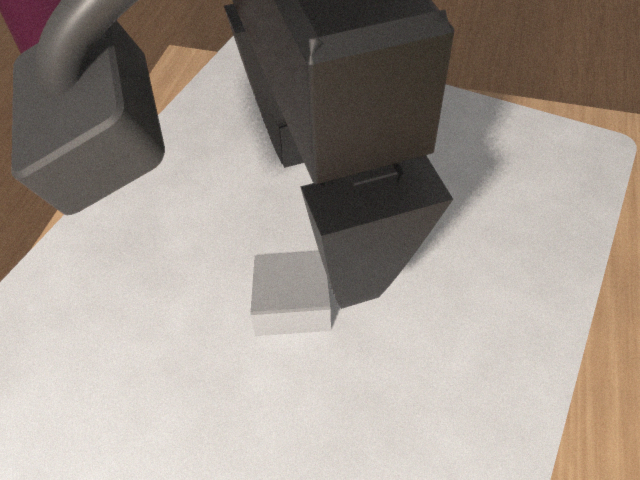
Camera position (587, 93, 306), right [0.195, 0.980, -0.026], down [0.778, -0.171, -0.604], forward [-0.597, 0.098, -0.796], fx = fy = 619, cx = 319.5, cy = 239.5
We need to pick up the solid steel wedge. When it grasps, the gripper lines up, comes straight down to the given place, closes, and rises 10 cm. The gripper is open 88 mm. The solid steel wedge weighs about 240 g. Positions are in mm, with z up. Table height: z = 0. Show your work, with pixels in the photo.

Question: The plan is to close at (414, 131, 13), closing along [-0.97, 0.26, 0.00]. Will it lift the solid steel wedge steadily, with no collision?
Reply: Open fingertips: (336, 381) and (343, 242)
Their height above the table: 13 mm
Way in: clear.
The fingers overlap it by 10 mm from their tips.
They meet a corner or a slope.
That's too steep for friction to hold.
Answer: No.
